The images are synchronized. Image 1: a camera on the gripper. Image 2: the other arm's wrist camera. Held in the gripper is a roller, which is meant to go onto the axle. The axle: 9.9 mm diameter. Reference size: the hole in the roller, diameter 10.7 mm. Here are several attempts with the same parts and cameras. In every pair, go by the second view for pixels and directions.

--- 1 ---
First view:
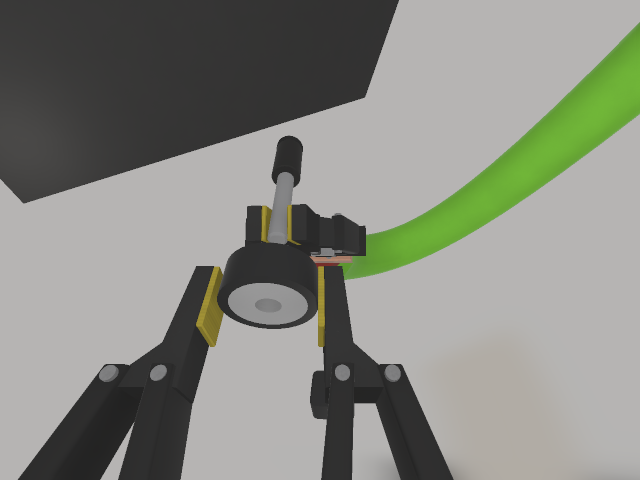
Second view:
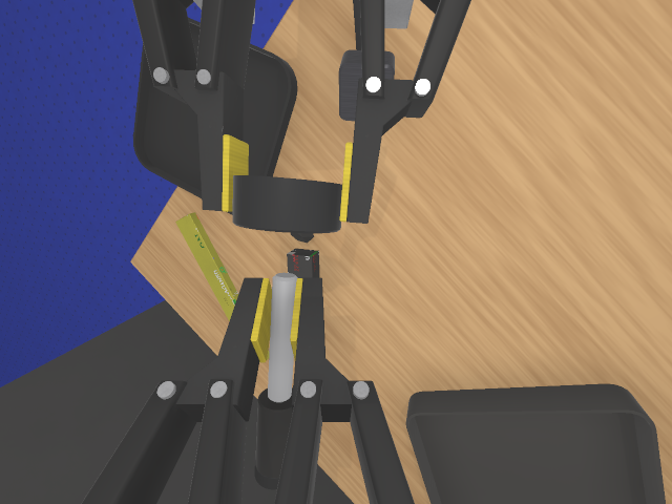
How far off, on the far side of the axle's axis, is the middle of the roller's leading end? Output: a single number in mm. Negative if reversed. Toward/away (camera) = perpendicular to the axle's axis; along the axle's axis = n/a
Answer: 0.0

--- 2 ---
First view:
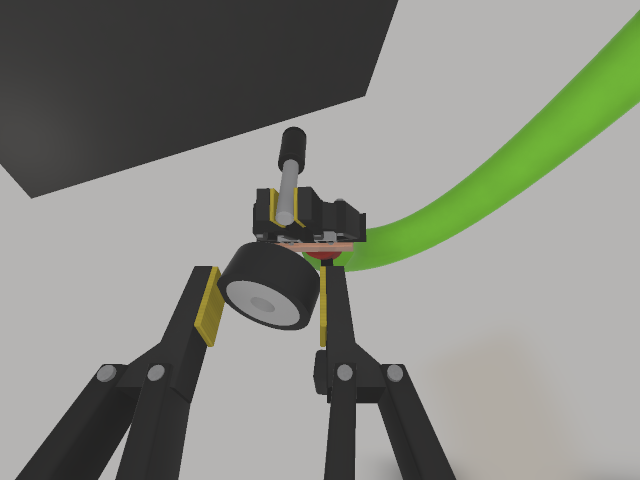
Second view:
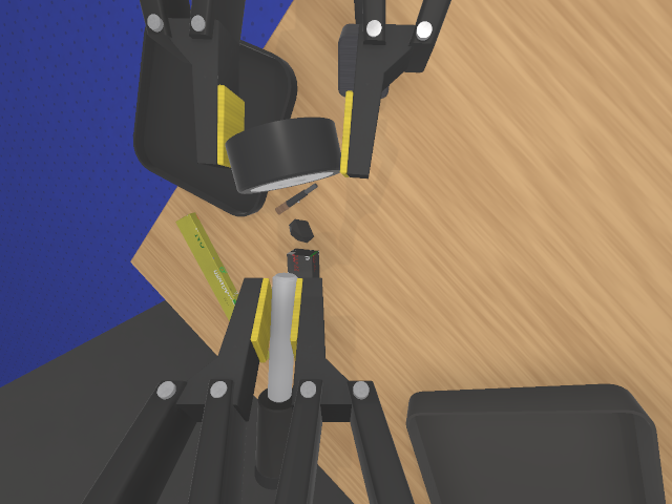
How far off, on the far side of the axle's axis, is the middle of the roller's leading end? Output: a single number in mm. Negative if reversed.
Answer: 1.4

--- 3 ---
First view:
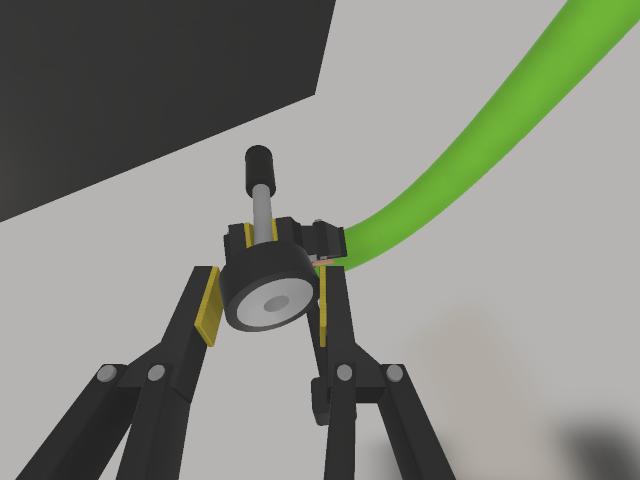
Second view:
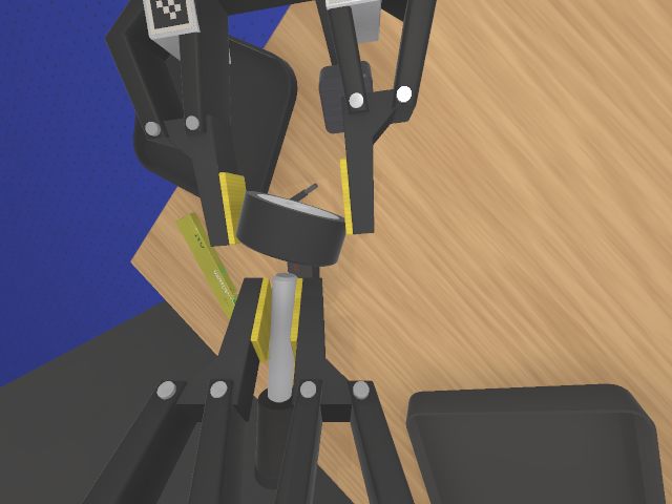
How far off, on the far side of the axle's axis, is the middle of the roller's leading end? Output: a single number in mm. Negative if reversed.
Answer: 2.0

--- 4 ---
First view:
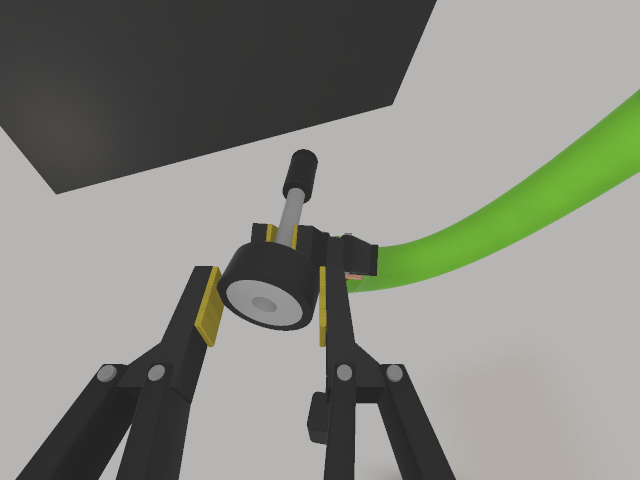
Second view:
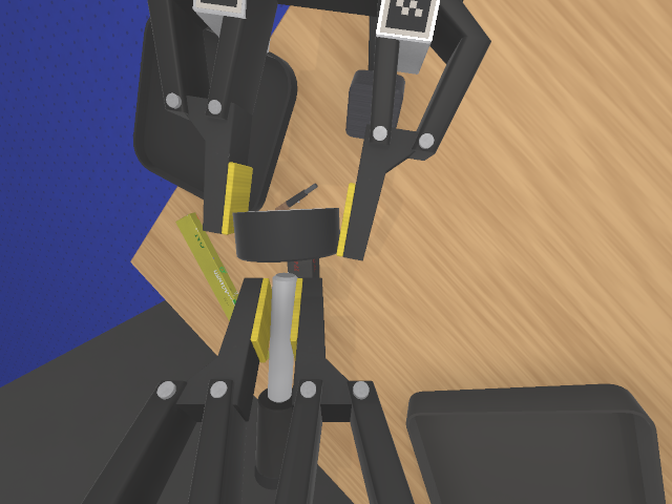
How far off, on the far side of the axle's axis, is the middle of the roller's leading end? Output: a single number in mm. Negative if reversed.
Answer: 2.5

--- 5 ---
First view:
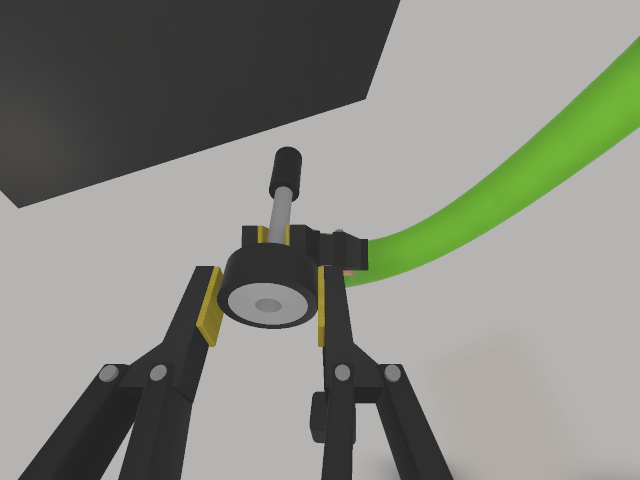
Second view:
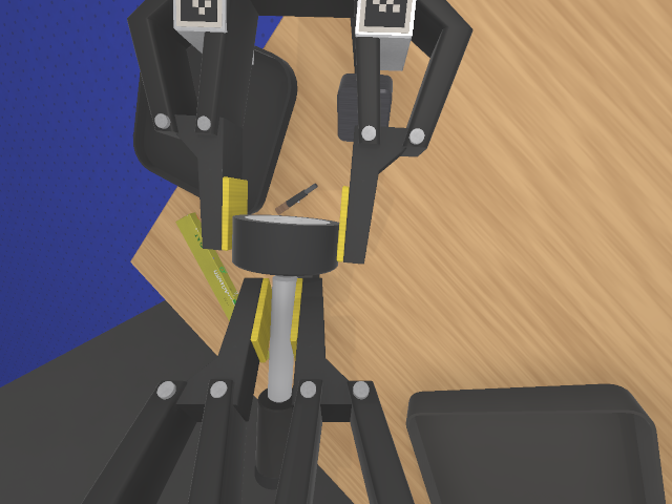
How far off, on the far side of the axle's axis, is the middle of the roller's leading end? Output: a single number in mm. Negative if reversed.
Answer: 0.1

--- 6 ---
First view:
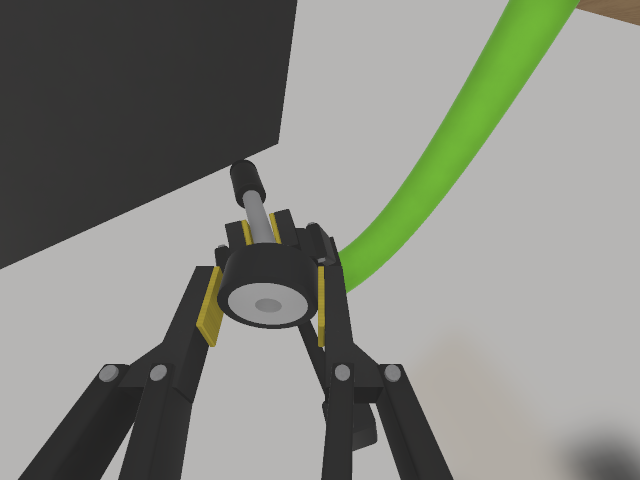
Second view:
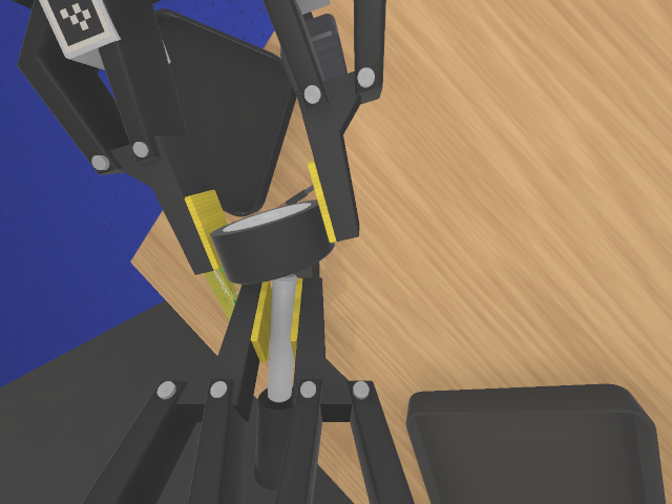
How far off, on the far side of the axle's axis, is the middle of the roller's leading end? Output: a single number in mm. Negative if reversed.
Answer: -5.9
